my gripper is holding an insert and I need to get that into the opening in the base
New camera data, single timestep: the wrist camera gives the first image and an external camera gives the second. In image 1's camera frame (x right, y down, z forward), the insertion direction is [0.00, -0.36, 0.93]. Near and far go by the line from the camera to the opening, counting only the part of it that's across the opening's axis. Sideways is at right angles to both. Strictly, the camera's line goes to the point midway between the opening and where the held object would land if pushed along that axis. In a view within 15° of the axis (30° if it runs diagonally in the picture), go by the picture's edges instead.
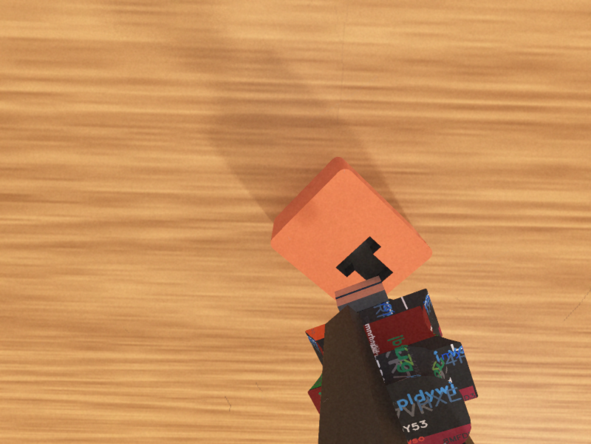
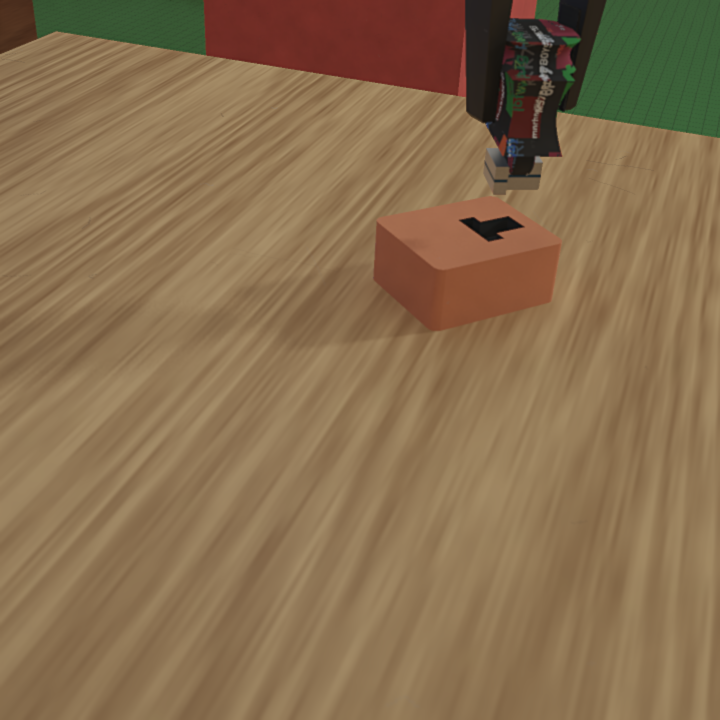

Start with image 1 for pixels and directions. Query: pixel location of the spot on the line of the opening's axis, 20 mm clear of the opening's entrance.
[378, 292]
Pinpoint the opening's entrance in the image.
[368, 266]
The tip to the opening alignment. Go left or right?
right
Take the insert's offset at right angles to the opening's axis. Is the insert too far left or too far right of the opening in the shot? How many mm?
Left, 6.3 mm
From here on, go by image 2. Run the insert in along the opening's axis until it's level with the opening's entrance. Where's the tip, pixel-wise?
[505, 233]
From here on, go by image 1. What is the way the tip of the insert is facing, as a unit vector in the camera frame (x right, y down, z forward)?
[0.00, -0.36, 0.93]
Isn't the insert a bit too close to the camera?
No
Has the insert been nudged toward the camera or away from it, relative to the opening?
Away from it
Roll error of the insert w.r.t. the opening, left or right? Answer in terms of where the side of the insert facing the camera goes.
right
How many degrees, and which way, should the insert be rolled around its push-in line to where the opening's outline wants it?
24° counterclockwise.
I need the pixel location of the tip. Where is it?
[363, 301]
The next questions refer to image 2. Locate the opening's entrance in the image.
[495, 226]
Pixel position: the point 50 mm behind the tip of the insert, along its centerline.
[531, 41]
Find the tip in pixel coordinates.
[511, 185]
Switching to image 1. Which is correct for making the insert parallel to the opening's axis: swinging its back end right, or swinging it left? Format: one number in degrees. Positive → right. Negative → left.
0
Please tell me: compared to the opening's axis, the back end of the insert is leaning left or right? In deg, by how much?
0°
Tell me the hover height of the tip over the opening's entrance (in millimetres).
18.8 mm
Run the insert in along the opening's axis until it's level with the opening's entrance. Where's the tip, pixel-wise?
[356, 276]
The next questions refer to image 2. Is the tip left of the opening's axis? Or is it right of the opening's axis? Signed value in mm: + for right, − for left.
4.0
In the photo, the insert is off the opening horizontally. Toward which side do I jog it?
The left side
